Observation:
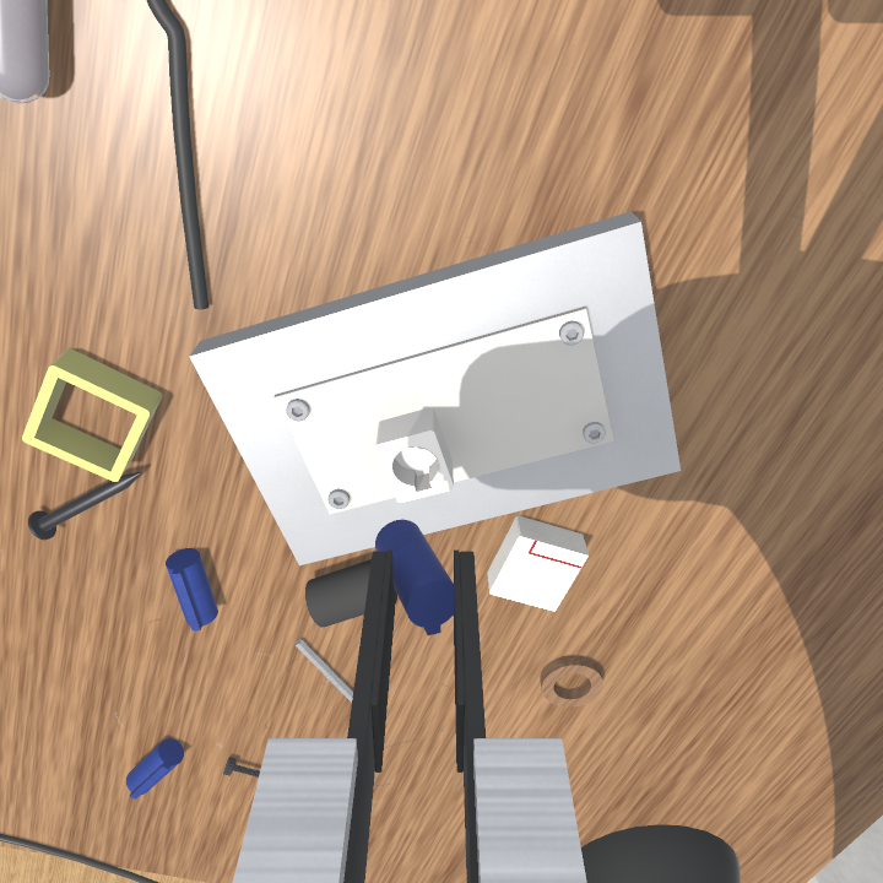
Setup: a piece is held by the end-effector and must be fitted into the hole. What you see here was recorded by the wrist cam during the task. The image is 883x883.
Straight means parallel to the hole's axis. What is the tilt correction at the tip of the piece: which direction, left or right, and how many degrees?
Right, 18°
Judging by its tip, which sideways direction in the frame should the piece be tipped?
Right
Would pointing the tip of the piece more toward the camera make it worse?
No
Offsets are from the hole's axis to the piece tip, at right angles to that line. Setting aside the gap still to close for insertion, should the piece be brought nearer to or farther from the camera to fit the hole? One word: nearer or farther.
farther
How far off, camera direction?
3.7 mm too close to the camera.
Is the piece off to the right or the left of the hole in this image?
The left
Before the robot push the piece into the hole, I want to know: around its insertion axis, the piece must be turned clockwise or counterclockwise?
Counterclockwise
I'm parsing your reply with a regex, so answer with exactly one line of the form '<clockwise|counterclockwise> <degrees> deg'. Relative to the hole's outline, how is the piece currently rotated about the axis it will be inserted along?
clockwise 17 deg
